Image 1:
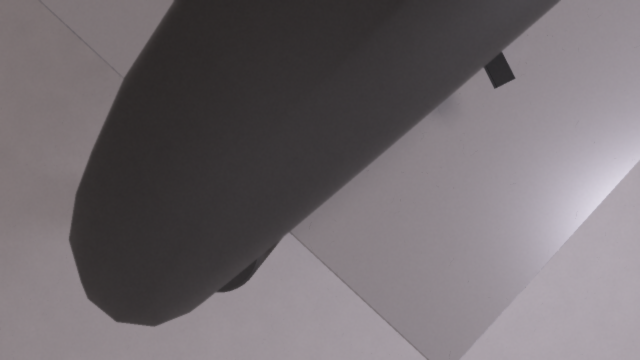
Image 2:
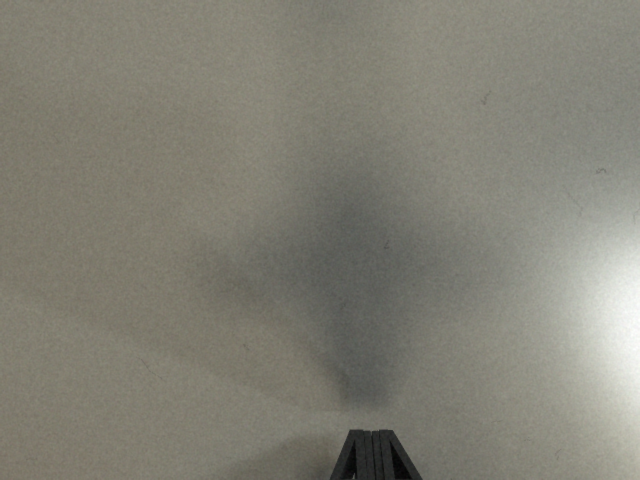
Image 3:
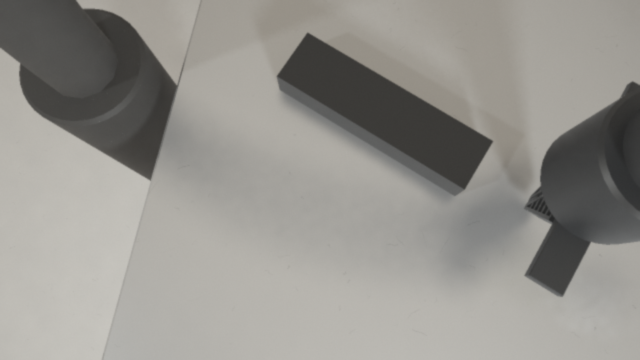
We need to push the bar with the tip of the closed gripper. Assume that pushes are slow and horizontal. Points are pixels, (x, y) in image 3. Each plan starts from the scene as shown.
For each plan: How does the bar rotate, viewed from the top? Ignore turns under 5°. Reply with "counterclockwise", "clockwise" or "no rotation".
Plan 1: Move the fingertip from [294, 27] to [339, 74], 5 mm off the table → no rotation
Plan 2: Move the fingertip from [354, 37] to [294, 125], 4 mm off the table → counterclockwise
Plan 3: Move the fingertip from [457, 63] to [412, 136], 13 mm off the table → clockwise
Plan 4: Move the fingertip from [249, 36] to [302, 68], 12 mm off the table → no rotation
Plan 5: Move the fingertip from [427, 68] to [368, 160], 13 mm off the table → clockwise
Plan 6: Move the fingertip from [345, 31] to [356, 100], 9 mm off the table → counterclockwise
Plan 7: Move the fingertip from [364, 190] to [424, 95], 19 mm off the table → counterclockwise
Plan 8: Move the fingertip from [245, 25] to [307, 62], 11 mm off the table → no rotation
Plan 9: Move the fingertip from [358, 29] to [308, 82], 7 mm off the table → counterclockwise
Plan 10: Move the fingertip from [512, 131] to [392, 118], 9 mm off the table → clockwise
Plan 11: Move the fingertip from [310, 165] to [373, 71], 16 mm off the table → clockwise
